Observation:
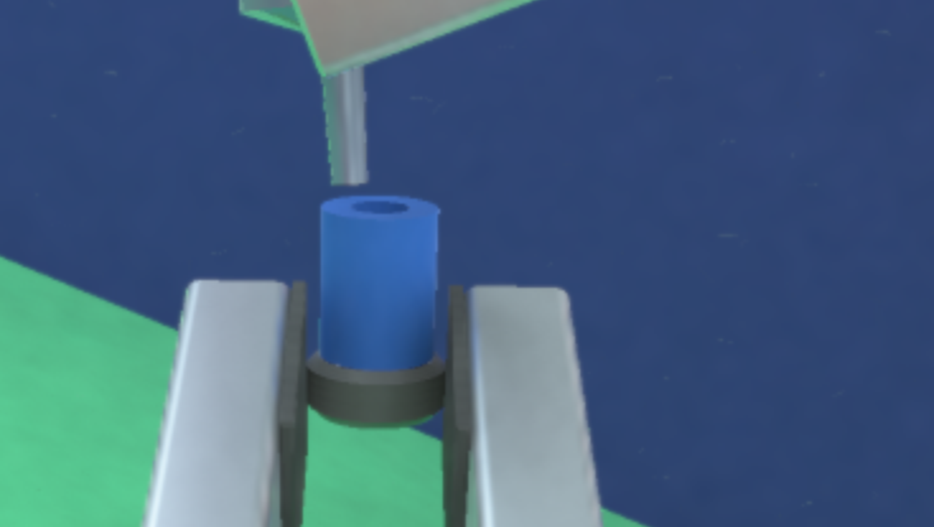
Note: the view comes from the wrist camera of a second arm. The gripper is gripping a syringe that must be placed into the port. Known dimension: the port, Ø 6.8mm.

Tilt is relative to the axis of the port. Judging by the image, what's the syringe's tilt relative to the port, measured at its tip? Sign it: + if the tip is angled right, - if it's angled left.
5°
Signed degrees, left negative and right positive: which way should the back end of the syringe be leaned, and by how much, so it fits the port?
+5°
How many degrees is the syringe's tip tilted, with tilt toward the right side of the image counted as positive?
5°
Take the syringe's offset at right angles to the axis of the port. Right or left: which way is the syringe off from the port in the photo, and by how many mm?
Left, 3.4 mm
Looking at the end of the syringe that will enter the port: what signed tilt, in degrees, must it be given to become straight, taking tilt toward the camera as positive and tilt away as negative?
-8°
